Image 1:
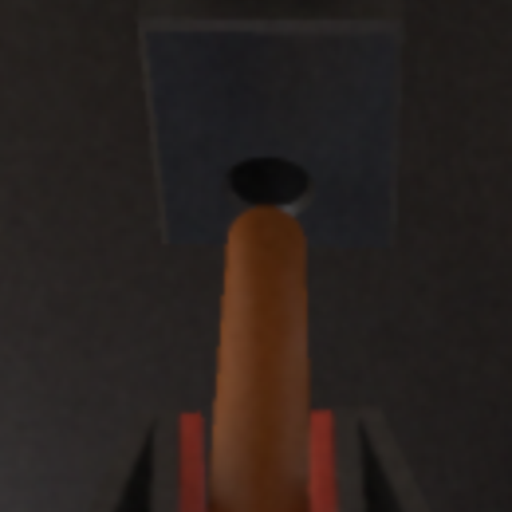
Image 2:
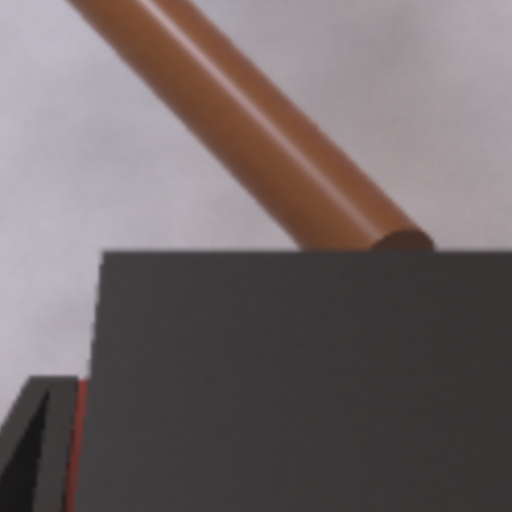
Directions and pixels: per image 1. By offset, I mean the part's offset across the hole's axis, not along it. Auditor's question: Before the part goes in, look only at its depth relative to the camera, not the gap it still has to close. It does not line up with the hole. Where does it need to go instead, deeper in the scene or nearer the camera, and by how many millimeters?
Deeper in the scene, 3 mm
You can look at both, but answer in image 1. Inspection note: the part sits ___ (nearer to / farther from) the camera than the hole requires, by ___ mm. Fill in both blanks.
Nearer to, 3 mm
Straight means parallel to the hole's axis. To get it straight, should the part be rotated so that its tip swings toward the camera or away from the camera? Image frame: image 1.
Toward the camera
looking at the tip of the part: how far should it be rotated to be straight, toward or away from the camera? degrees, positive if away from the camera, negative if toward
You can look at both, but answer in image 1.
-32°
